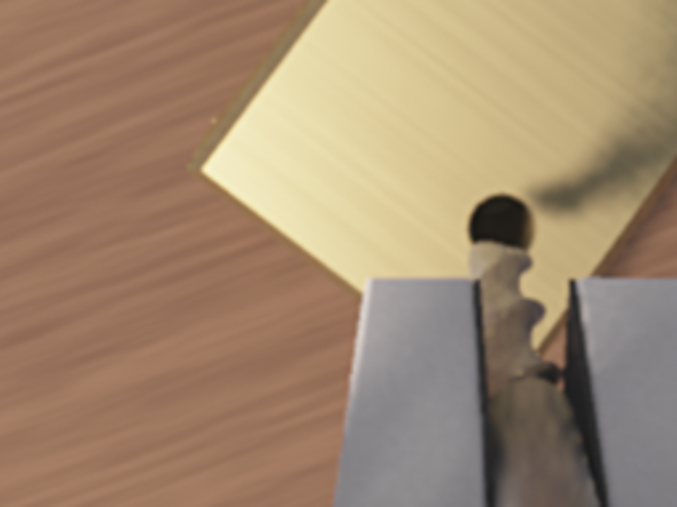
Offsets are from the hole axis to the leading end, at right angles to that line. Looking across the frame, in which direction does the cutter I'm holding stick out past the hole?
To the left.
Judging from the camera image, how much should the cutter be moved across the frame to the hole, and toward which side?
1 mm toward the right
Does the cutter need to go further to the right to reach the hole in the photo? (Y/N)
Y
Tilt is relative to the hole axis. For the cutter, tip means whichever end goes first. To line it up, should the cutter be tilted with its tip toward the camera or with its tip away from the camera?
Tilt it 2° with its tip toward the camera.
